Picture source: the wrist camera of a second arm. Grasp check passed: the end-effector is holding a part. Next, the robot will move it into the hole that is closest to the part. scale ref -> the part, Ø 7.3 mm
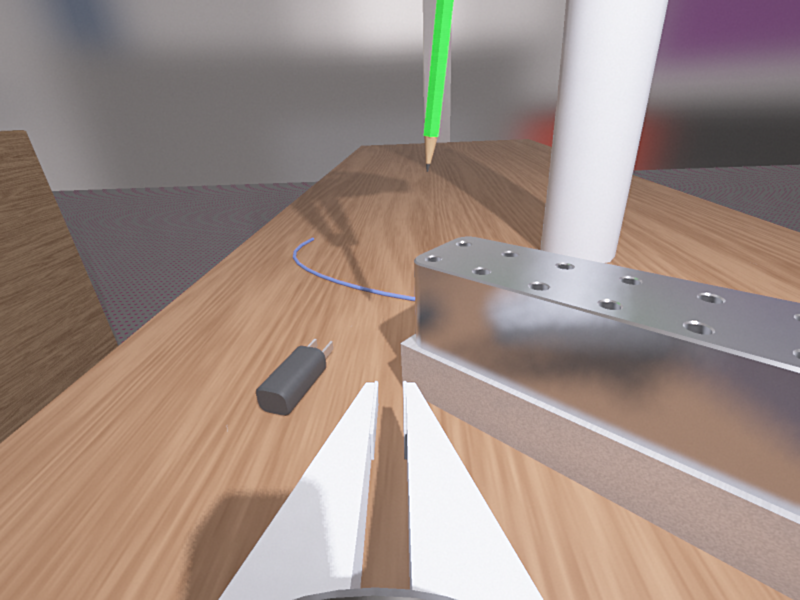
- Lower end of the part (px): [427, 171]
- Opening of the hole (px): [433, 258]
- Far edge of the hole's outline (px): [433, 256]
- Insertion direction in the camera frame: [0.04, 0.89, 0.45]
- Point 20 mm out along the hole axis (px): [433, 221]
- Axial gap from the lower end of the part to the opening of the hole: 44.8 mm
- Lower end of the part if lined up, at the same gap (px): [433, 171]
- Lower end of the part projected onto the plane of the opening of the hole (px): [427, 259]

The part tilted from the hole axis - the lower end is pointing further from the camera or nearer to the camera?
Further

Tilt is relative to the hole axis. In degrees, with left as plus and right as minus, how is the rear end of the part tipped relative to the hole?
-7°
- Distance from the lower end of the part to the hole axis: 3.4 mm
